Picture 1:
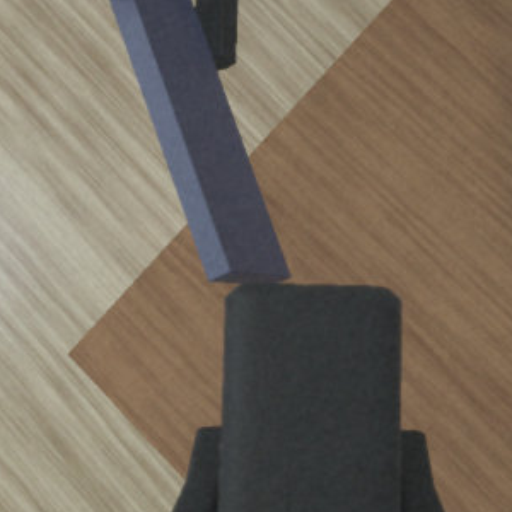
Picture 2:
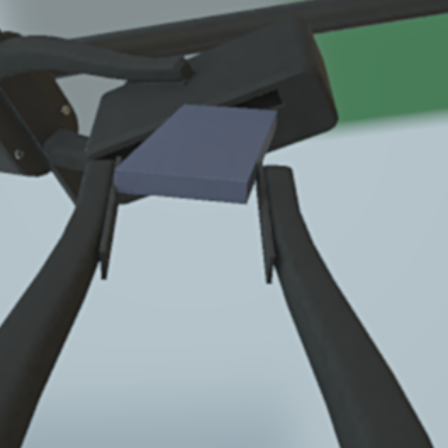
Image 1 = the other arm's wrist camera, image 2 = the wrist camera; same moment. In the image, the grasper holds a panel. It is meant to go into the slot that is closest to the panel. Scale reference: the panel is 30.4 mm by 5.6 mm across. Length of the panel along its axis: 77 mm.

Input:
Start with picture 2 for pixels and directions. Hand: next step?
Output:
Swing the panel's rear end 8° right and 19° away from the camera, pivoting on its leading end. Roll it 25° counterclockwise, as seen from its rear end. Shift the panel 3 mm right and 7 mm away from the camera. Then slide it straight in.
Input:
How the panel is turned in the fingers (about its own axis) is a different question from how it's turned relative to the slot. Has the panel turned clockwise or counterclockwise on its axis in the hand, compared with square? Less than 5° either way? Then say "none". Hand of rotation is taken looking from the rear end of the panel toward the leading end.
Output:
none
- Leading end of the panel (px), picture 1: (252, 279)
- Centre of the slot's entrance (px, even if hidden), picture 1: (283, 335)
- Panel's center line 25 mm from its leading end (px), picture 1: (215, 176)
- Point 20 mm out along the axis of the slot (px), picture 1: (285, 246)
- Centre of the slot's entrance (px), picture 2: (237, 113)
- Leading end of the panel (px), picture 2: (229, 115)
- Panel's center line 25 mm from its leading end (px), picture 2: (217, 133)
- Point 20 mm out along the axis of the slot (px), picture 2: (238, 145)
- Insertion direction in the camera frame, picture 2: [0.04, -0.51, 0.86]
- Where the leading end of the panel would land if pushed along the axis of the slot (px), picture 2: (229, 97)
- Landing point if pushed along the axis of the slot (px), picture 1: (251, 334)
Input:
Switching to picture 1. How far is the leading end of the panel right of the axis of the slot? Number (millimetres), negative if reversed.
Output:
-7
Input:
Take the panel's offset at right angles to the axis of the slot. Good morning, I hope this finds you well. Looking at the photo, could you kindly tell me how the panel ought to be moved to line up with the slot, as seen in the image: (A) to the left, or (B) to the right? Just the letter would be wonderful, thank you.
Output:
B
